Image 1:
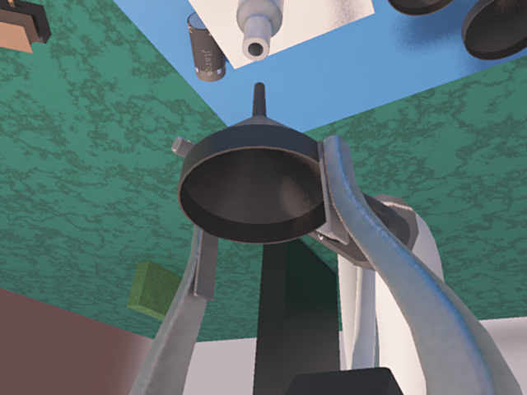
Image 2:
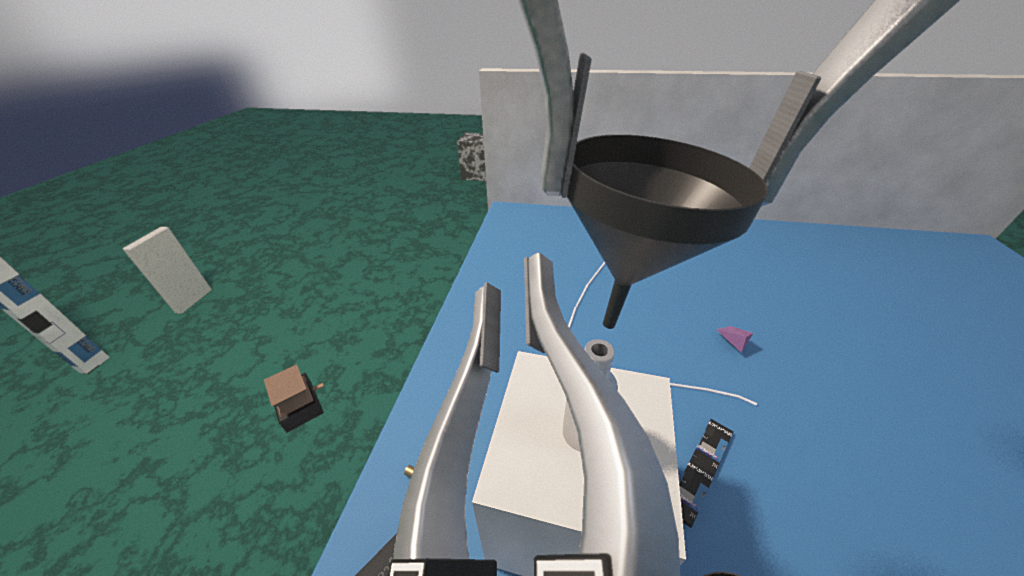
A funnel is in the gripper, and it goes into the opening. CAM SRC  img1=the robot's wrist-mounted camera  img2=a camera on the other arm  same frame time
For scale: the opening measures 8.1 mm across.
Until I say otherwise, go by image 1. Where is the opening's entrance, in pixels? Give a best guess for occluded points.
[255, 49]

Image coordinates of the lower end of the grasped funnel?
[259, 86]

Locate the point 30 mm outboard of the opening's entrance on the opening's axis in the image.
[250, 90]

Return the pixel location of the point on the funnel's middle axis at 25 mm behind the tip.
[259, 122]

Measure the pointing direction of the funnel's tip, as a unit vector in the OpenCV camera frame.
[0.00, -0.80, 0.60]

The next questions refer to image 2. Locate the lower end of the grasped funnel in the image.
[608, 324]

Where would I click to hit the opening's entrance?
[599, 349]

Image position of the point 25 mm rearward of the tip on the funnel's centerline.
[624, 278]

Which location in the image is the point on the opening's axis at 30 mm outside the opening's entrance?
[609, 303]

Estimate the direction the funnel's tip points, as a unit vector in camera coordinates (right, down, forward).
[-0.08, 0.77, 0.63]

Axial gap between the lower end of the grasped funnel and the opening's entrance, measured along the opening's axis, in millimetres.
22.6 mm

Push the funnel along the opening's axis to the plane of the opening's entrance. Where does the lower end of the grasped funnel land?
[601, 358]

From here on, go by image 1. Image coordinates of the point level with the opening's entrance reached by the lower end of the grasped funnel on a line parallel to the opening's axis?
[262, 57]

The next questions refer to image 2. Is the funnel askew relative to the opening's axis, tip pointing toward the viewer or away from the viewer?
toward

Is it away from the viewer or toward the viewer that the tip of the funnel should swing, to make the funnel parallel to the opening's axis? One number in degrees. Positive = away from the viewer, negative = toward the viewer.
2

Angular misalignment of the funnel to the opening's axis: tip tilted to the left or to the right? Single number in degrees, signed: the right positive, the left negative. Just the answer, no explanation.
-5

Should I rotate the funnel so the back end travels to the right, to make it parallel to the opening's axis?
no

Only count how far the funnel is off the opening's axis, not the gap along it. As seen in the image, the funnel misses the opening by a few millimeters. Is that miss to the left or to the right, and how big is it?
To the right, 1.7 mm

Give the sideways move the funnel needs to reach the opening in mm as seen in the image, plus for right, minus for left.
-1.7 mm

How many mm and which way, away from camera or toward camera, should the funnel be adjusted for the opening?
5.2 mm away from the camera.

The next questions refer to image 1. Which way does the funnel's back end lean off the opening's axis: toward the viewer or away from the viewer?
toward

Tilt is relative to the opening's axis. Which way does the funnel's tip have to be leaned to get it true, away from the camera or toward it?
Toward

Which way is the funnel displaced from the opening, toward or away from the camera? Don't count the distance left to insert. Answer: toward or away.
away

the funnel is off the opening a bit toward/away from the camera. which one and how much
away, 3.8 mm
